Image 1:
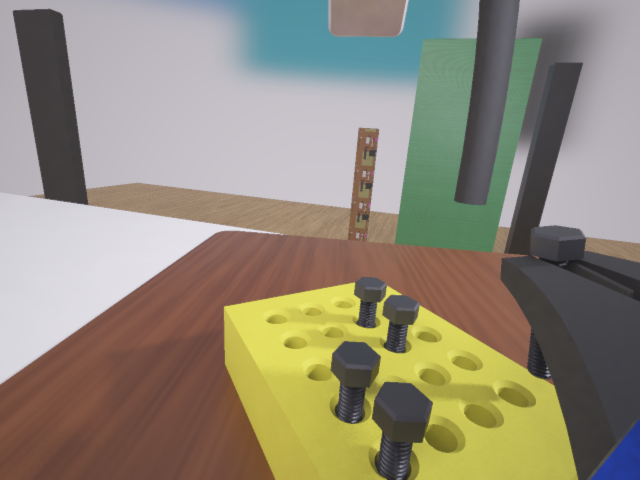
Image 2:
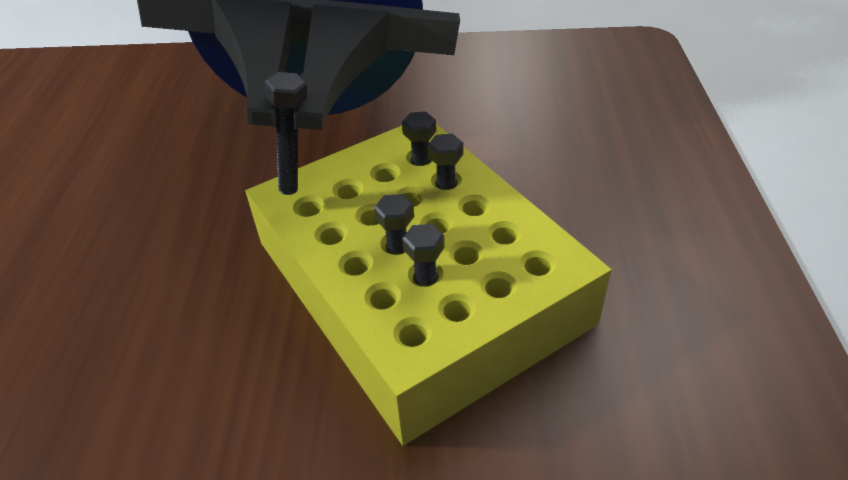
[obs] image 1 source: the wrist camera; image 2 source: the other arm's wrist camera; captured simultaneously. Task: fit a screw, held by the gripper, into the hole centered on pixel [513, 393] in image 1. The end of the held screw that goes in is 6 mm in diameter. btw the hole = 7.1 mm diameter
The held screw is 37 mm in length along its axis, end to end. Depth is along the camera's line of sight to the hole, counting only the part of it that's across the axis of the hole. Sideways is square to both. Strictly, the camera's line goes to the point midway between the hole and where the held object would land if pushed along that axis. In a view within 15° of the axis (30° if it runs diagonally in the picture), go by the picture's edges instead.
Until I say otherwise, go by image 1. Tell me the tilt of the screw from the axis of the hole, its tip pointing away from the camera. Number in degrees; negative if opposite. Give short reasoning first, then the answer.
If it were straight, the screw would be seen about 60° from end-on
It's seen about 54° from end-on
Its rear end leans 60 - 54 = 6° closer to the camera, so its tip points farther from the camera
Final answer: 6
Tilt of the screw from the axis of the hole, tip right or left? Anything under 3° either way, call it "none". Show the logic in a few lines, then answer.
Tip at [540, 372]
30 mm back along its center line: [553, 259]
If it were straight, that would be at [576, 259]
The difference has a component of 21.2 px left
At about 5.57 px/mm, that's 21.2 / 5.57 = 3.8 mm
Its rear end leans asin(3.8 / 30) = 7° that way, so its tip points right
Final answer: Right
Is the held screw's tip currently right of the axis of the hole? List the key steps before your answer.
Tip at [540, 372], hole at [513, 393]
Gap along the axis ≈ 6.9 mm
Pushed straight in, it lands at [533, 394]
Its miss has a component of 19.6 px right
Scale that way ≈ 4.88 px/mm
Offset = 19.6 / 4.88 = 4.0 mm
Final answer: Yes
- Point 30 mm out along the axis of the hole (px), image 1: [545, 285]
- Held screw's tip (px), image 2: [288, 189]
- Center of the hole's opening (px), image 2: [308, 205]
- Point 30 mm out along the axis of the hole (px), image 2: [290, 124]
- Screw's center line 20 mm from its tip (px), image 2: [287, 133]
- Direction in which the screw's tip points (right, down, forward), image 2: [-0.12, 0.71, 0.69]
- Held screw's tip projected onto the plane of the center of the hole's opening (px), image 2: [292, 206]
